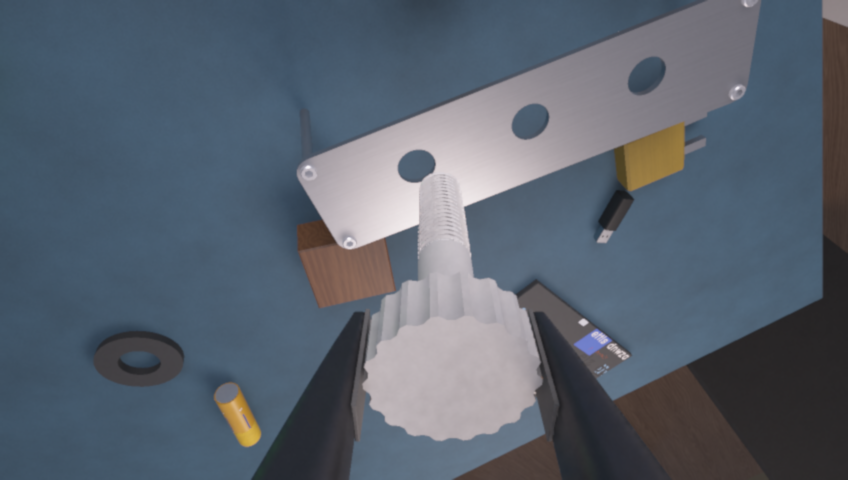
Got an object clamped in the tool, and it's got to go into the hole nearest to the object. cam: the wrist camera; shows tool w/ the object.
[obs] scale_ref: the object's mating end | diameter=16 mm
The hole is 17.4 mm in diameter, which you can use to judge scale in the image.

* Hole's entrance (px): (416, 166)
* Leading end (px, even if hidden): (440, 190)
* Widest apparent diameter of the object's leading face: 39 px
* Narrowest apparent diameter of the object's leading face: 35 px
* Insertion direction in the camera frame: [-0.21, -0.64, 0.74]
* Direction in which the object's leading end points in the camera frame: [0.00, -0.53, 0.85]
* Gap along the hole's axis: 36.8 mm
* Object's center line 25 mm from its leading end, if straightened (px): (457, 232)
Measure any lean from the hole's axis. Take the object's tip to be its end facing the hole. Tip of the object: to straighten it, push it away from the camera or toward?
Toward
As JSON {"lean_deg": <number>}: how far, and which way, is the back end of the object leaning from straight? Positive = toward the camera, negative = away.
{"lean_deg": 12}
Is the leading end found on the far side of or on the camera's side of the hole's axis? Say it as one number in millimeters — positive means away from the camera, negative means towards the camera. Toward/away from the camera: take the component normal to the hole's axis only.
-11.3
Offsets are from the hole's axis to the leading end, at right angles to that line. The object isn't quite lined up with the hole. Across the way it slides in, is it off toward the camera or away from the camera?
toward
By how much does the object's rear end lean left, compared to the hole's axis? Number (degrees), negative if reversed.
9
